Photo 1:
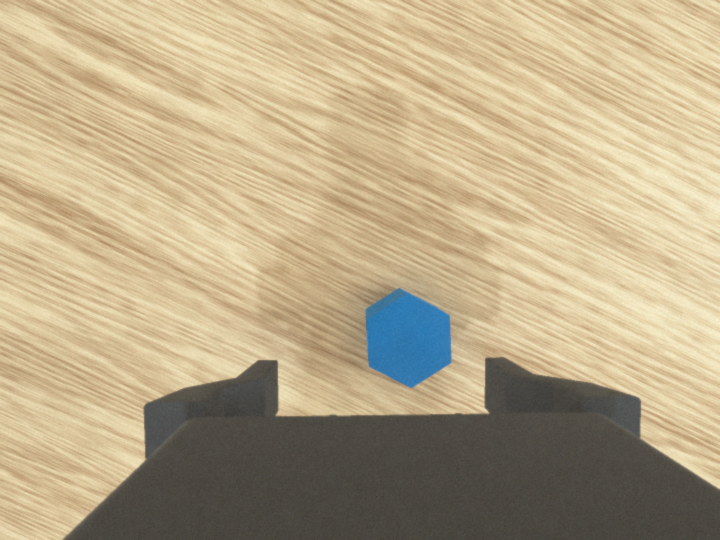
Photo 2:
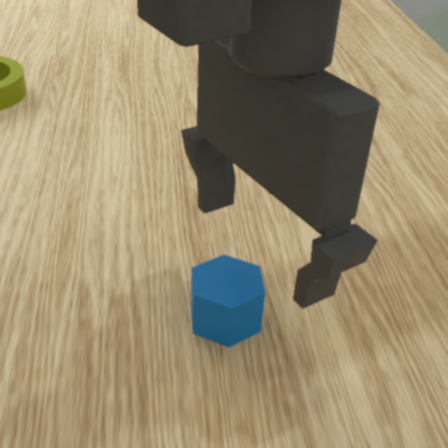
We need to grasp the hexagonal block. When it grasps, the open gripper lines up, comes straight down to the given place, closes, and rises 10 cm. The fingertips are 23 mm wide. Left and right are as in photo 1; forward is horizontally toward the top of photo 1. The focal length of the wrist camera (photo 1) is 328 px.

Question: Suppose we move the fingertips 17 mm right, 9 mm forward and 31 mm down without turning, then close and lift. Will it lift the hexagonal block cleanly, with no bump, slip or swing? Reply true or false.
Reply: false

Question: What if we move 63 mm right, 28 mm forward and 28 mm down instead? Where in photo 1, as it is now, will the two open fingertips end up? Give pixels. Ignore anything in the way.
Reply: (413, 310) and (585, 308)

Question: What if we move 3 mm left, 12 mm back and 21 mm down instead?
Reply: (281, 393) and (461, 390)

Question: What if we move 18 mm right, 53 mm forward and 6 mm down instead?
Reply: (321, 261) and (522, 259)

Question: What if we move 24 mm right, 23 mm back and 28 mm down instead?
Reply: (337, 408) and (508, 406)

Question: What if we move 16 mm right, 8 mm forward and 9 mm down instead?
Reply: (317, 360) and (512, 357)

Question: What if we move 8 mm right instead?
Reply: (295, 385) and (502, 383)

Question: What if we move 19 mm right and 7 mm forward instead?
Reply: (321, 368) and (528, 366)

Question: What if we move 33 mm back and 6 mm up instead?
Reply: (275, 468) and (489, 465)
